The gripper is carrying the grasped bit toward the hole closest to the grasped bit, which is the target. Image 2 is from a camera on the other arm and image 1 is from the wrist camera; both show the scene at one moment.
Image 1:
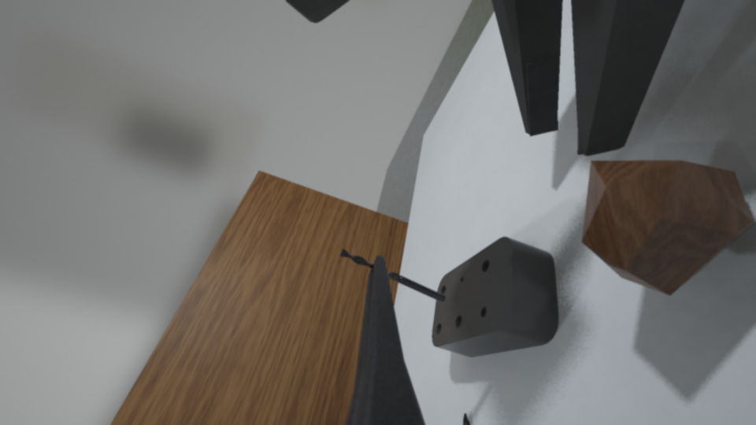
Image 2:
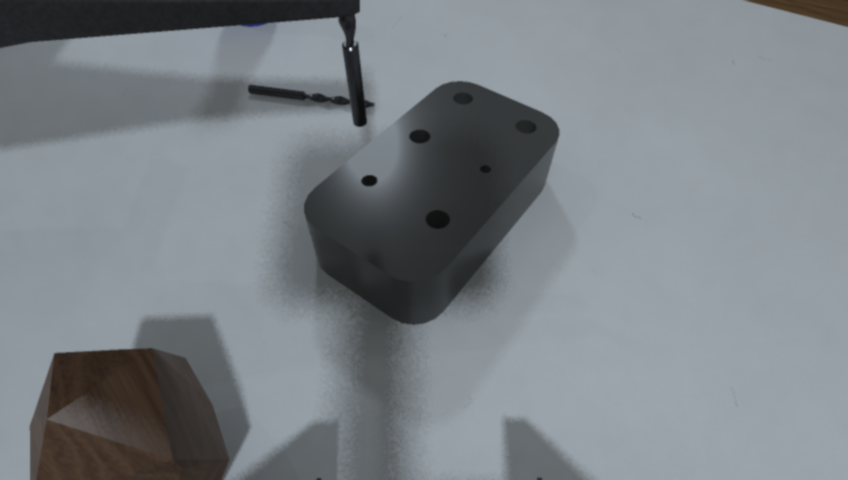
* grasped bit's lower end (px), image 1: (443, 299)
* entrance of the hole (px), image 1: (483, 312)
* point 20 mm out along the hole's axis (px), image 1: (446, 299)
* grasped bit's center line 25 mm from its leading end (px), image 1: (397, 277)
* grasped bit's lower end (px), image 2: (360, 122)
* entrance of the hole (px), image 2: (369, 180)
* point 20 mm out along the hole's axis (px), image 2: (363, 126)
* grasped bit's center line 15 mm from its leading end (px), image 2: (354, 76)
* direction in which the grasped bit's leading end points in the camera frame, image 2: [-0.02, 0.52, 0.86]
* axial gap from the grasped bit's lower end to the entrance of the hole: 0.022 m
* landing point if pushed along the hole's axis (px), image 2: (367, 181)
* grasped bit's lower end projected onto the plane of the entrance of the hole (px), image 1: (484, 312)
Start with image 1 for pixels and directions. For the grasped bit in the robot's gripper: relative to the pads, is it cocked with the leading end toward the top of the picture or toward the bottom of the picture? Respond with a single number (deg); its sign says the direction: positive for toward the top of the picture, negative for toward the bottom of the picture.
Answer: -6.8
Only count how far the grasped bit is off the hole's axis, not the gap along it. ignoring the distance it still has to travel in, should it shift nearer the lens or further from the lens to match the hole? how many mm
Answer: further from the lens, 1 mm
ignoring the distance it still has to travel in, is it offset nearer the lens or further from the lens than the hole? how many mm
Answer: nearer the lens, 1 mm
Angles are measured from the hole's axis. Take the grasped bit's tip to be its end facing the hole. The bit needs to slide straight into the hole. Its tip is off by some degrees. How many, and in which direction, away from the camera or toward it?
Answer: 3.1 degrees, away from the camera.
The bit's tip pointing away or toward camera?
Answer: away
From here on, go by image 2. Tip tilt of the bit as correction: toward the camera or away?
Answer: As correction, the tip should be tilted 6.8° toward the camera.
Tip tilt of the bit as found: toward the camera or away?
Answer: As found, the tip is tilted 6.8° away from the camera.
